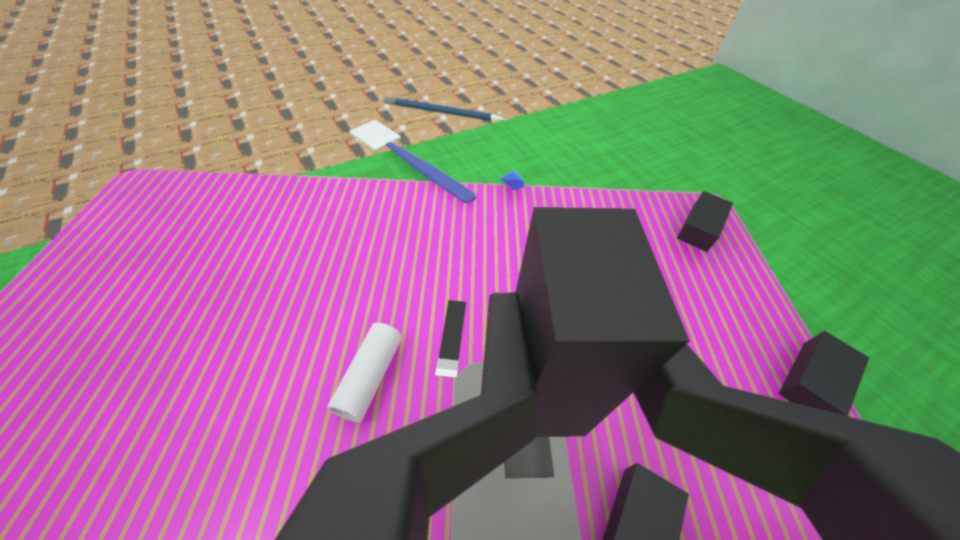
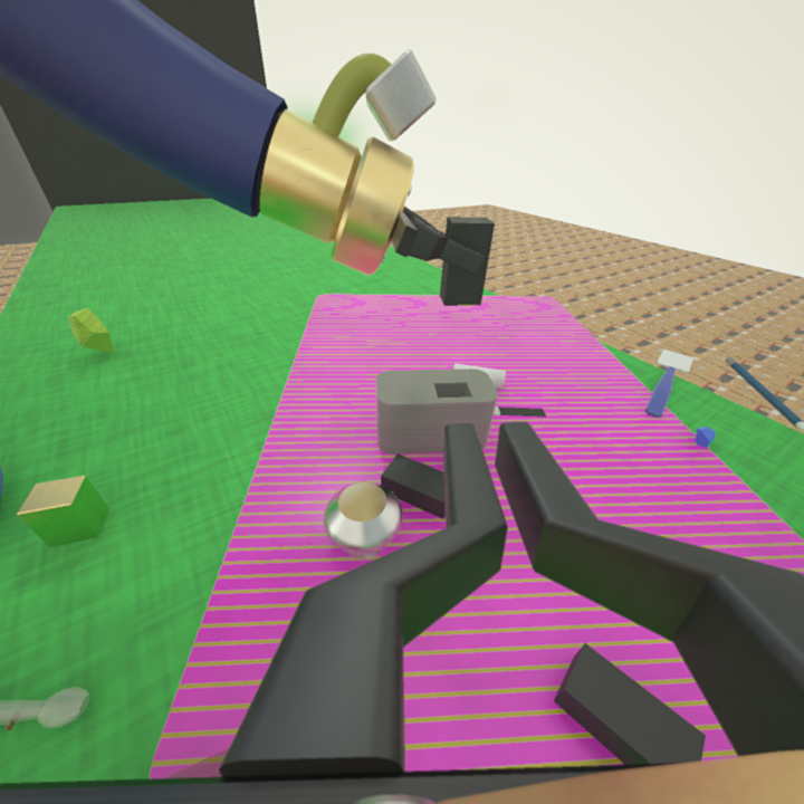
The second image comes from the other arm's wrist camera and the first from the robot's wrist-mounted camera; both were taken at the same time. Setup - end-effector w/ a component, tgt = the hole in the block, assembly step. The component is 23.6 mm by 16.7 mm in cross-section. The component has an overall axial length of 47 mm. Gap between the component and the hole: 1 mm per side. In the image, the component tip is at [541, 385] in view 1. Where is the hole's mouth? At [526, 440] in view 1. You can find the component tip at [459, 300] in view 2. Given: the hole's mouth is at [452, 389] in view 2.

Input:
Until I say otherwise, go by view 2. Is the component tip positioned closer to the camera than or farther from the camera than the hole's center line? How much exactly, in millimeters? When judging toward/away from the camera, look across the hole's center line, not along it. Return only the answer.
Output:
Farther, 5.4 mm
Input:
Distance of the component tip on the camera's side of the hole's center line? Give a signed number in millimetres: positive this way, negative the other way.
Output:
-5.4
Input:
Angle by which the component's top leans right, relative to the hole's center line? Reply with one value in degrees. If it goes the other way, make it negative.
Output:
0
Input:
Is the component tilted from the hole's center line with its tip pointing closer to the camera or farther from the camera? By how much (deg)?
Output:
0 deg
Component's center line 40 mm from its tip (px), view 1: [587, 293]
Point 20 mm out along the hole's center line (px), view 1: [534, 427]
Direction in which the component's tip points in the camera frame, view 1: [-0.04, 0.61, 0.79]
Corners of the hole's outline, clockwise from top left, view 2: [433, 383], [466, 382], [472, 396], [437, 397]
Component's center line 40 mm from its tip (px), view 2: [468, 233]
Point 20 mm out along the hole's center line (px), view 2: [456, 366]
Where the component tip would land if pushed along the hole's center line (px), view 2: [448, 385]
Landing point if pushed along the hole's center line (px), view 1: [511, 446]
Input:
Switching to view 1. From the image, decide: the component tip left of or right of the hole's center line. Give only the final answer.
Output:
Left
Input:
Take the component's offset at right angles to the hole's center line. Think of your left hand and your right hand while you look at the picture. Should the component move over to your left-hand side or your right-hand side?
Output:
It should move over to the right-hand side.
